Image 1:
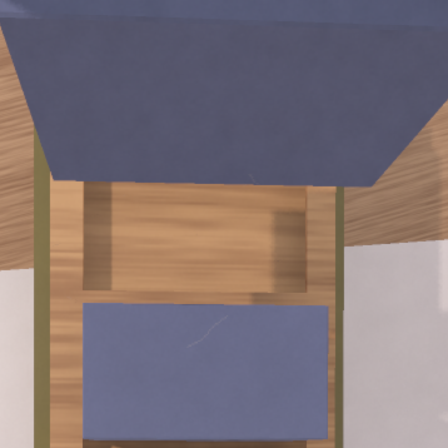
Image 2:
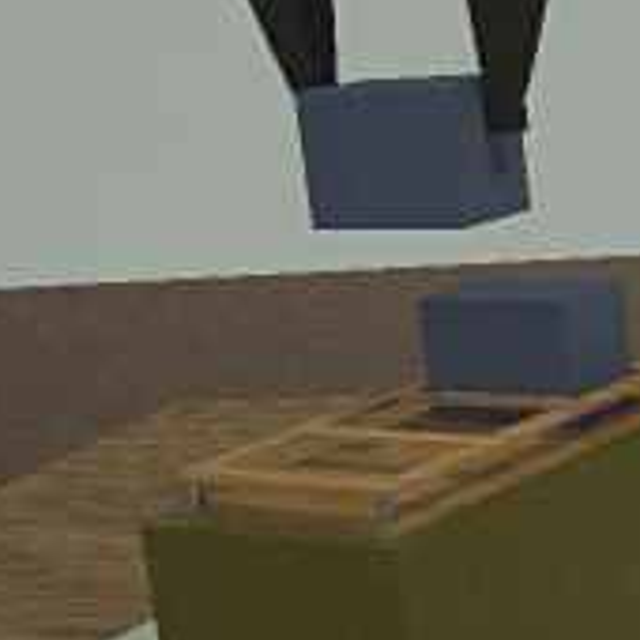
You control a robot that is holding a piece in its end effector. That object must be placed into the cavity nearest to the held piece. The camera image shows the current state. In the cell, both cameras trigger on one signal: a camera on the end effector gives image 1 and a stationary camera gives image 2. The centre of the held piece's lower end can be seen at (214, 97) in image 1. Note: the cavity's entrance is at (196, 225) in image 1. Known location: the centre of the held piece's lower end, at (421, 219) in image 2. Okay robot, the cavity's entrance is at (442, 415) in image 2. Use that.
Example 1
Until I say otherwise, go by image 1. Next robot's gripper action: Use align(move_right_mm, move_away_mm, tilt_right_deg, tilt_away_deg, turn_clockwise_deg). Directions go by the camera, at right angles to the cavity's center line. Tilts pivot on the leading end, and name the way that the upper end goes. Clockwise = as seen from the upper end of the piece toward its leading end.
align(2.0, 0.0, 0, 0, 0)
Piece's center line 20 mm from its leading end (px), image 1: (230, 17)
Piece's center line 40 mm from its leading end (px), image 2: (404, 85)
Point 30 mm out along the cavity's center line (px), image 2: (429, 319)
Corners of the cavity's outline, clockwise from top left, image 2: (321, 426), (400, 396), (563, 404), (488, 436)
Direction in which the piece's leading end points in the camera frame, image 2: [0.10, 0.97, 0.23]
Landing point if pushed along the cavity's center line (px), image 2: (446, 416)
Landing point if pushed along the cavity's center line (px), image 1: (189, 223)
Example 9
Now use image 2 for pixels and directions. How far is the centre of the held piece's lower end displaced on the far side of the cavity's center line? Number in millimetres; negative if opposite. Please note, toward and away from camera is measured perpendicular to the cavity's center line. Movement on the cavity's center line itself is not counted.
-1.5
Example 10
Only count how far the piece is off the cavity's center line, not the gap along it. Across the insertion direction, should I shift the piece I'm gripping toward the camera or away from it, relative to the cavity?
I should shift it away from the camera.
